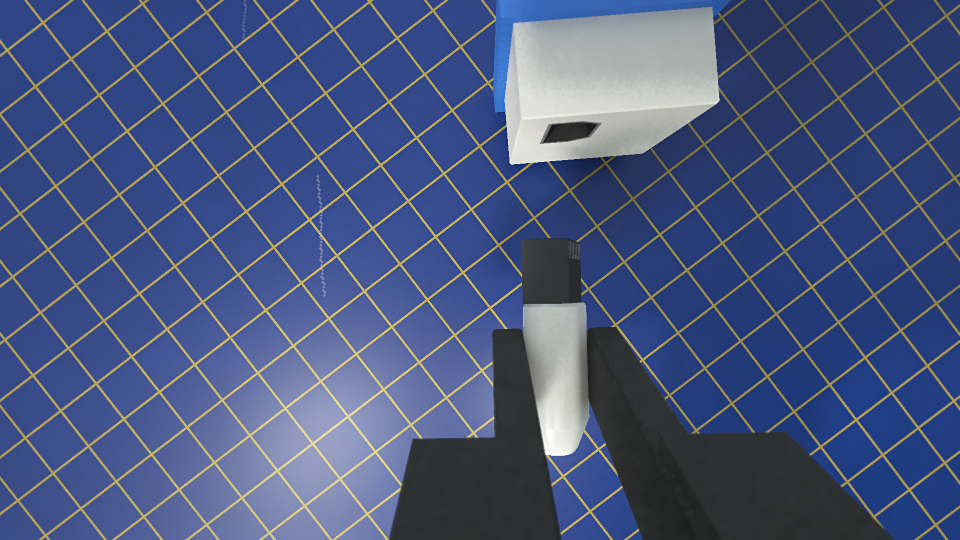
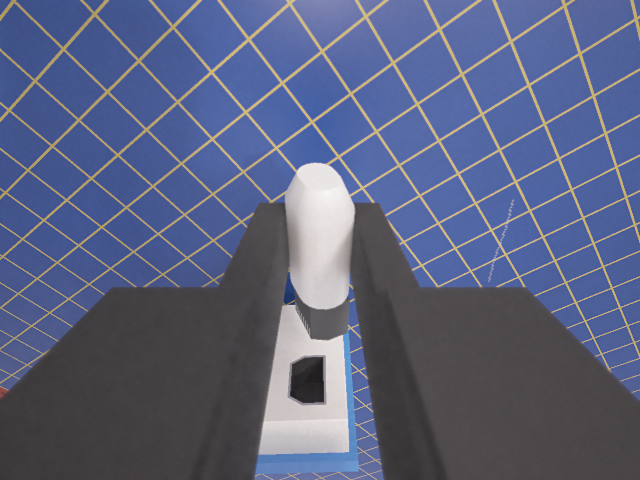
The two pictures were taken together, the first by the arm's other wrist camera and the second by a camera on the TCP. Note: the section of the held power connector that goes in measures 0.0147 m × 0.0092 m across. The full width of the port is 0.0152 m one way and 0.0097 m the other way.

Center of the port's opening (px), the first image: x=569, y=132
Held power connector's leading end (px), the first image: x=553, y=241
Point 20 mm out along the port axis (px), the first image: x=577, y=226
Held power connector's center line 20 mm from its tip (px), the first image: x=555, y=333
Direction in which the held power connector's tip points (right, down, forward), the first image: [-0.02, -1.00, 0.06]
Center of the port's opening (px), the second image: x=307, y=379
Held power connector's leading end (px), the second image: x=319, y=318
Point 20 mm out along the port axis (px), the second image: x=301, y=334
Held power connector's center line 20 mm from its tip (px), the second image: x=319, y=265
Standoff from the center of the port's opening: 23 mm
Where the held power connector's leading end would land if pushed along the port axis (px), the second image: x=324, y=370
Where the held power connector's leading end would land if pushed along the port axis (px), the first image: x=544, y=137
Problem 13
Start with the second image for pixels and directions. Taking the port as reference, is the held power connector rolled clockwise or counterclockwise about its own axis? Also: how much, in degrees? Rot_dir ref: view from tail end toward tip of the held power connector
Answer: 25 degrees counterclockwise
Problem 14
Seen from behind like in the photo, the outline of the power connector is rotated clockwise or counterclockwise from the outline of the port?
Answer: counterclockwise
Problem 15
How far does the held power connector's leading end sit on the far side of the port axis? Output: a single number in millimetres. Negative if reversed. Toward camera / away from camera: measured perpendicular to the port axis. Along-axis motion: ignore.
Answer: 2
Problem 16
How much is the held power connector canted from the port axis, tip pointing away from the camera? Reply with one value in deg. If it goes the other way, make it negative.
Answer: 5
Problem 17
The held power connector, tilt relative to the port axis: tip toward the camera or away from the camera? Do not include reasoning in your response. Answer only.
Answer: Away
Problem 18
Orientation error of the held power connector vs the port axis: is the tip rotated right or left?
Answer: Left
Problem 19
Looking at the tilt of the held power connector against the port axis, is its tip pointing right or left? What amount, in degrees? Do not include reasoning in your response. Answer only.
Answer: 3 degrees left
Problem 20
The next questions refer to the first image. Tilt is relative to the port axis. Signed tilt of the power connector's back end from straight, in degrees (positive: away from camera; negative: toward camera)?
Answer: -5°
